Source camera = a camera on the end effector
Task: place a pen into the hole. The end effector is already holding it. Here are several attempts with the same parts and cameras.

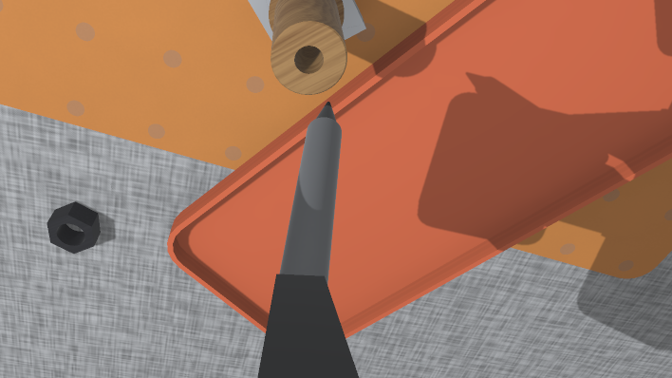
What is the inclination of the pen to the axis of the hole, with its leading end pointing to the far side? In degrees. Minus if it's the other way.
-2

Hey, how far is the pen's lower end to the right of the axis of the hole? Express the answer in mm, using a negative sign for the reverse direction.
3.9

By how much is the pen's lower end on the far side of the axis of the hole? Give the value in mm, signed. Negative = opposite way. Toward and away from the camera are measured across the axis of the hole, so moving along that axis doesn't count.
0.8

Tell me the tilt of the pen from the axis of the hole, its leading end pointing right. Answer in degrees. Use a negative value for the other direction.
7

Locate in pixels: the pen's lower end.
(328, 102)

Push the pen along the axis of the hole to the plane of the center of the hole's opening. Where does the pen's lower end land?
(323, 61)

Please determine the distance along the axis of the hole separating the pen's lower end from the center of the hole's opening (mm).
25.7

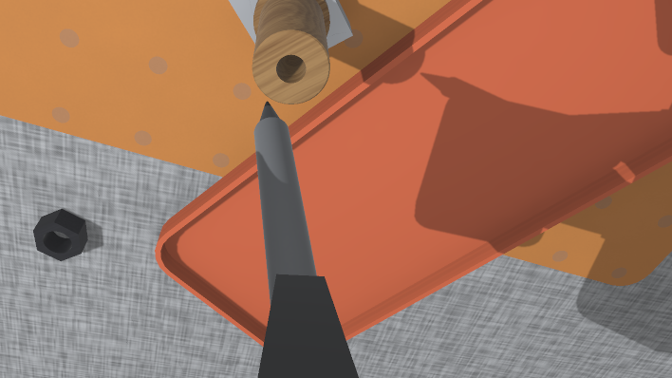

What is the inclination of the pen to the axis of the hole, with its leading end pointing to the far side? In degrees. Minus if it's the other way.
-2

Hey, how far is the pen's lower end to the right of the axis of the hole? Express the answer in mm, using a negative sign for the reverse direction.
-5.5

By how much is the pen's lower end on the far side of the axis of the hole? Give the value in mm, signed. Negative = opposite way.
-0.3

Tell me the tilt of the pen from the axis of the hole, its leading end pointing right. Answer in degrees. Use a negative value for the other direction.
-6

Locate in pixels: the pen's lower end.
(267, 102)

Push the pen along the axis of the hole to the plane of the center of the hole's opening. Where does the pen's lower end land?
(270, 67)

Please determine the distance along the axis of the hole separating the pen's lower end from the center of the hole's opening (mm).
21.7

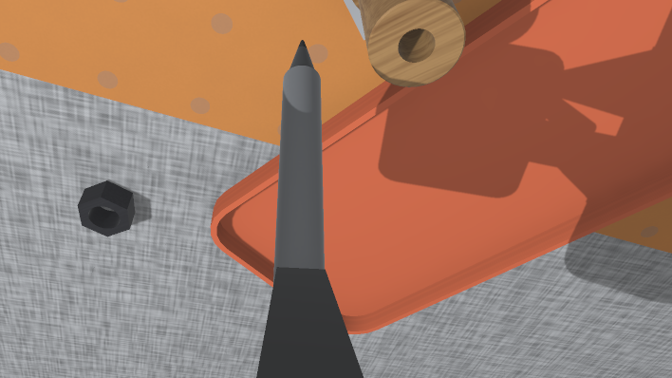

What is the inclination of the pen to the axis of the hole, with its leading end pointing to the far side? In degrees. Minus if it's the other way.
-7

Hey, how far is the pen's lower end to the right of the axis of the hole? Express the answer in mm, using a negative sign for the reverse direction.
-23.6

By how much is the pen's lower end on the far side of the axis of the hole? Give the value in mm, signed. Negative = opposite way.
-6.7

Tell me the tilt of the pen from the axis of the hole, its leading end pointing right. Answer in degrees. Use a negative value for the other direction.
2

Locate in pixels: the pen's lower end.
(302, 41)

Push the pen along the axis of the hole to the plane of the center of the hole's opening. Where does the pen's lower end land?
(302, 41)

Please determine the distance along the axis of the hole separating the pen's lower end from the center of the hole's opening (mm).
0.2

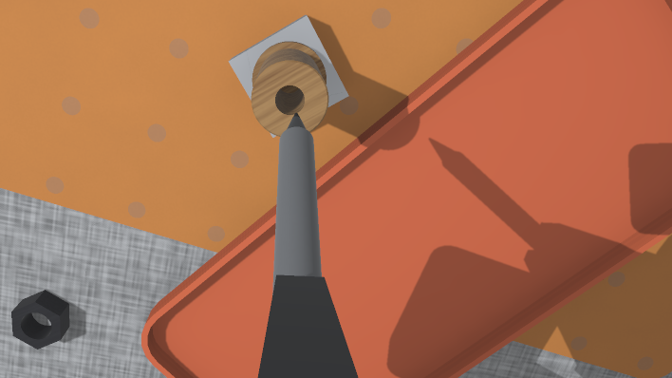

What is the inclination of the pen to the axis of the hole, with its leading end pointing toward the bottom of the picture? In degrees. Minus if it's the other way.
-16

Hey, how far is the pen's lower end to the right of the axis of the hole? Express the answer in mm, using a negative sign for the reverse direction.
1.4

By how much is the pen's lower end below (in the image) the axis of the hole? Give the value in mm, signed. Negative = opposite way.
0.3

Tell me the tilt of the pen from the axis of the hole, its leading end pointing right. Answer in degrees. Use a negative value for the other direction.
1

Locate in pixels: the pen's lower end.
(296, 114)

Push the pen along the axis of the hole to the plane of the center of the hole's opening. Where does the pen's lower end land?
(295, 101)

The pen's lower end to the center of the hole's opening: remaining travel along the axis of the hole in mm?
Hard to tell when looking along the axis: probably 11 to 27 mm. A side view would help.

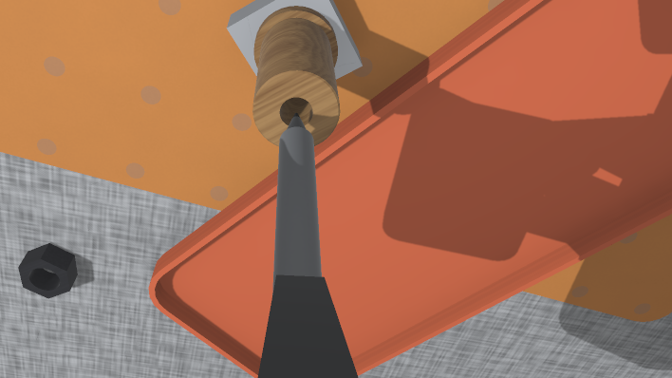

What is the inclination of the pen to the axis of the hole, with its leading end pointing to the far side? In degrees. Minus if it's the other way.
0

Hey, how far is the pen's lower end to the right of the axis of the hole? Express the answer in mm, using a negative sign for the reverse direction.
0.0

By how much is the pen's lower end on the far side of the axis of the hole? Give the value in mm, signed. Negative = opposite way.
0.0

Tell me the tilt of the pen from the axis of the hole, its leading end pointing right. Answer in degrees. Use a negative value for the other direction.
0

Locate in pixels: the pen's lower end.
(296, 114)

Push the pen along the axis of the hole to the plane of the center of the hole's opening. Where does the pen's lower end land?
(296, 112)

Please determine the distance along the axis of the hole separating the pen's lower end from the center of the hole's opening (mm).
0.7

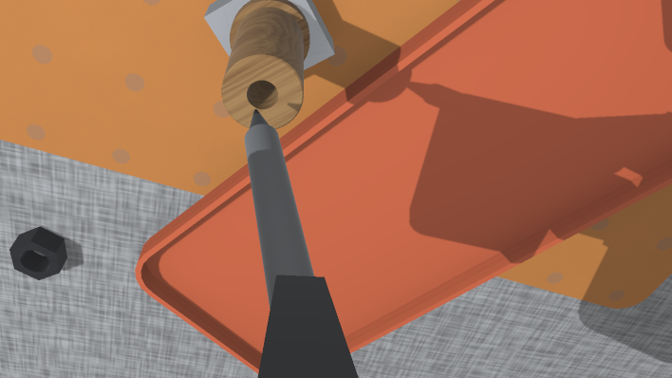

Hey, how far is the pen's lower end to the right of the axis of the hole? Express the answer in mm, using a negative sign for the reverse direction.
-1.0

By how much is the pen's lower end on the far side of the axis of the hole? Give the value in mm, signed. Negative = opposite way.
-0.8

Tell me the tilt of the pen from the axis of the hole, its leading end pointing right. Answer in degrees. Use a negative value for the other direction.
-9

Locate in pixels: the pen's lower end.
(255, 110)

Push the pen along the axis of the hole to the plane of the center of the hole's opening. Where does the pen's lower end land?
(258, 91)

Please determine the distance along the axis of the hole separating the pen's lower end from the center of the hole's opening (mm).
10.7
